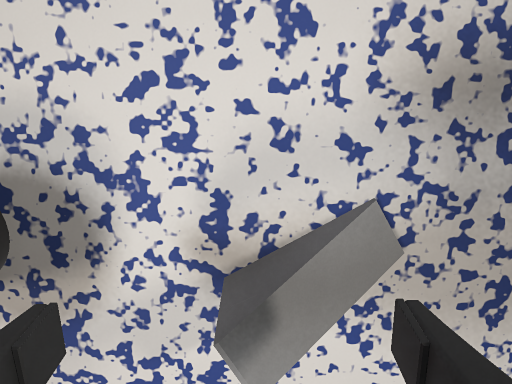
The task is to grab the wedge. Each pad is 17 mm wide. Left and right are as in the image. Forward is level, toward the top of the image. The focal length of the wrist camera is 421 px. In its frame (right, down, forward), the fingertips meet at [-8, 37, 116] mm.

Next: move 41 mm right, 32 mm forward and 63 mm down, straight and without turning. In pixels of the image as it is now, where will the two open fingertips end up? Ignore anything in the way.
[225, 163] and [455, 160]

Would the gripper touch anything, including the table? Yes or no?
No
